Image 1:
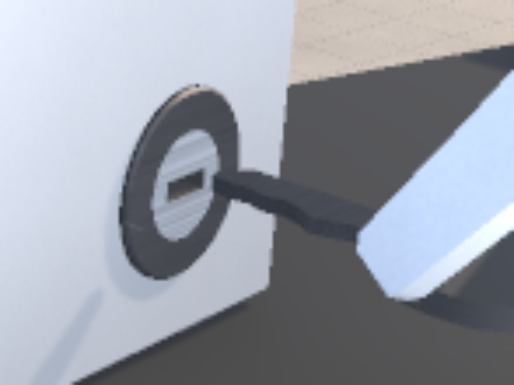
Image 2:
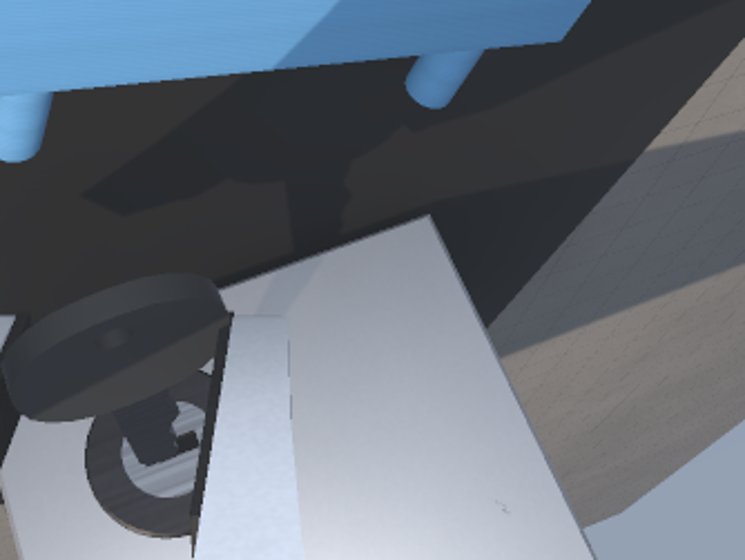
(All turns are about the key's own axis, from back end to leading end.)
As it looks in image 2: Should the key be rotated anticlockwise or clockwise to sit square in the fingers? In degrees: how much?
24.3° clockwise
